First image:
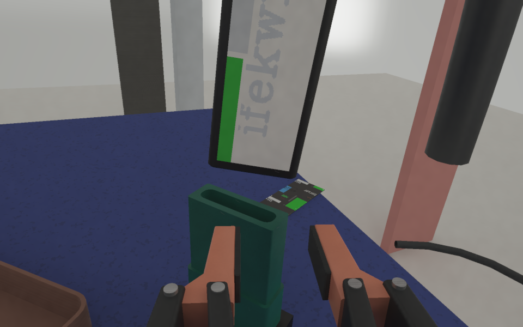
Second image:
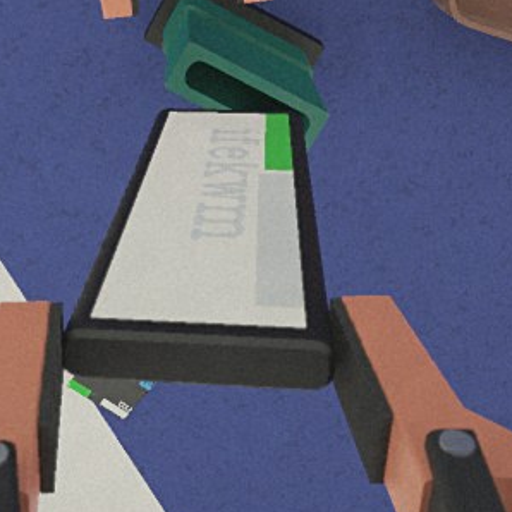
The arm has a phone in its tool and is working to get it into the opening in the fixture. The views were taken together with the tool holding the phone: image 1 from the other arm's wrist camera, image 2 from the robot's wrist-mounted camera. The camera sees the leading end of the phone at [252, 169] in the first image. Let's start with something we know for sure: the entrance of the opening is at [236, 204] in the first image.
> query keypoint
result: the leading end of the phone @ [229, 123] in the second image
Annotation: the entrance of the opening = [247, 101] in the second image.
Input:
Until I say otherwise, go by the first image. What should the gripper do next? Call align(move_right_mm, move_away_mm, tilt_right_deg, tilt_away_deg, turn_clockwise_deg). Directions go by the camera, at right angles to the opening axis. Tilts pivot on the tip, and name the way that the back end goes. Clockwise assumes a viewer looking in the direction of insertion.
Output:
align(-7.4, 0.2, -5, 3, 29)
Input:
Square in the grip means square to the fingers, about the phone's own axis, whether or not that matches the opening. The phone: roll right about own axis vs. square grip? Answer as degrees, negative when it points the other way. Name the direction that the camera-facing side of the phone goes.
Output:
1
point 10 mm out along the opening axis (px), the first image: [237, 188]
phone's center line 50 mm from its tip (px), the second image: [221, 178]
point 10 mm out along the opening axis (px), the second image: [249, 110]
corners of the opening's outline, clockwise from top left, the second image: [194, 56], [314, 118], [298, 143], [179, 82]
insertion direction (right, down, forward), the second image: [0.02, -0.35, 0.93]
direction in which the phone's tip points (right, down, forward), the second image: [0.11, -0.31, 0.94]
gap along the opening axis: 22 mm
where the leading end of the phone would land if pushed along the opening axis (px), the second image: [225, 102]
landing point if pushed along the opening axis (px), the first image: [250, 205]
